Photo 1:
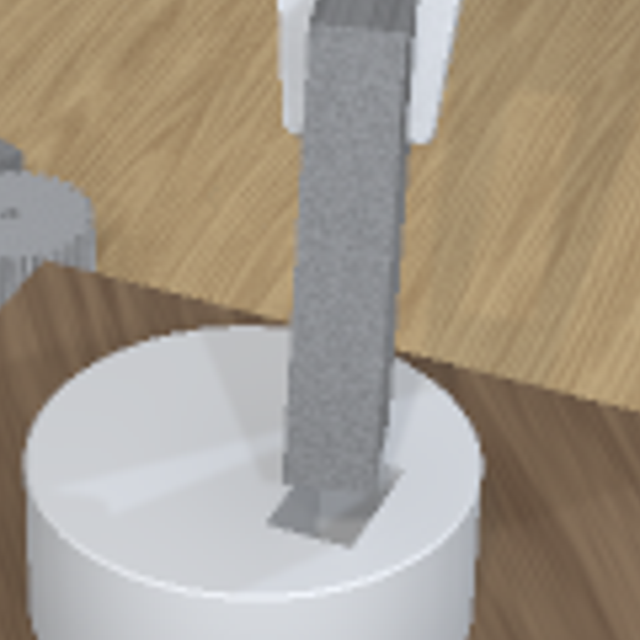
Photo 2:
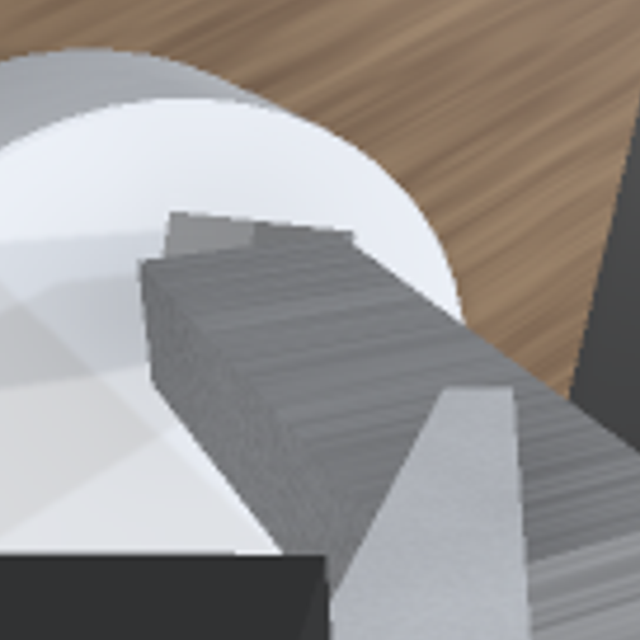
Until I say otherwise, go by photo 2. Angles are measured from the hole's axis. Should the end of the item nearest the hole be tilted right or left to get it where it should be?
left
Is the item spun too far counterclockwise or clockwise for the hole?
Counterclockwise
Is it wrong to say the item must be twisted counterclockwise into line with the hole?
Yes
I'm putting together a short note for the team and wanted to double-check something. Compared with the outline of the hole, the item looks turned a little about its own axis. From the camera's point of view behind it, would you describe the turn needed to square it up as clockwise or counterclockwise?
Clockwise
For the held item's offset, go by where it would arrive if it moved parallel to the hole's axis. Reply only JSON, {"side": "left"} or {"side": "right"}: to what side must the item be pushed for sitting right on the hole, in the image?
{"side": "right"}
